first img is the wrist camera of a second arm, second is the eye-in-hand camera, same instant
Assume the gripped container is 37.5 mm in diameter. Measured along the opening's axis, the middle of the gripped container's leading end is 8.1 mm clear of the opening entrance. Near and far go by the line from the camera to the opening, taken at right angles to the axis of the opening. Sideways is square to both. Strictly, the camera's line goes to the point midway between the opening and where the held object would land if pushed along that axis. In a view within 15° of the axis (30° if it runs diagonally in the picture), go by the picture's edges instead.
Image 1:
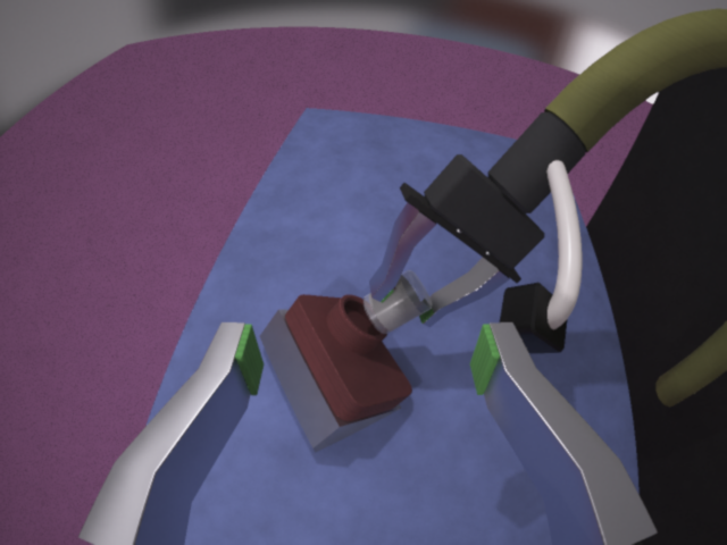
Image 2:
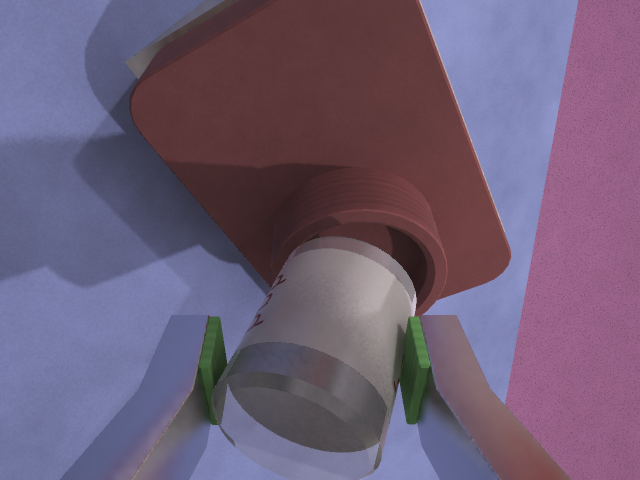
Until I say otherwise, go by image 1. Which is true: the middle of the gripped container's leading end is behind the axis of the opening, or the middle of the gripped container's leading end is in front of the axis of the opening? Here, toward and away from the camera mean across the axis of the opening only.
in front
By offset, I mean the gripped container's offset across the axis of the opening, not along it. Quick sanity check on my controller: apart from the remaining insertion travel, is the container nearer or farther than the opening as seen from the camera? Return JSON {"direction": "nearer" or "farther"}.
{"direction": "nearer"}
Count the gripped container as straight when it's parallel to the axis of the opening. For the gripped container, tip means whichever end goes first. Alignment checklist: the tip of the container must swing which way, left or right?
right
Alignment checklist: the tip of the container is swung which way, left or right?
left
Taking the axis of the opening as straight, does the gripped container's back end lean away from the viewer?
yes
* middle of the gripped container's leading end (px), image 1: (374, 315)
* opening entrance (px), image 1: (364, 316)
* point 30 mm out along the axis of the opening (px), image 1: (385, 293)
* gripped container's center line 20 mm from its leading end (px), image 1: (393, 304)
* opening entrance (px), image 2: (358, 281)
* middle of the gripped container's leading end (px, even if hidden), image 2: (349, 287)
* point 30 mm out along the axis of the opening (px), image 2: (367, 365)
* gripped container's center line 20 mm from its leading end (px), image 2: (328, 340)
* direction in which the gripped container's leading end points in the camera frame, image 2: [0.31, -0.59, 0.74]
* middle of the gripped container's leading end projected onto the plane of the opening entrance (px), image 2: (347, 267)
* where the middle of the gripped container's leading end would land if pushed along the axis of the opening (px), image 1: (368, 322)
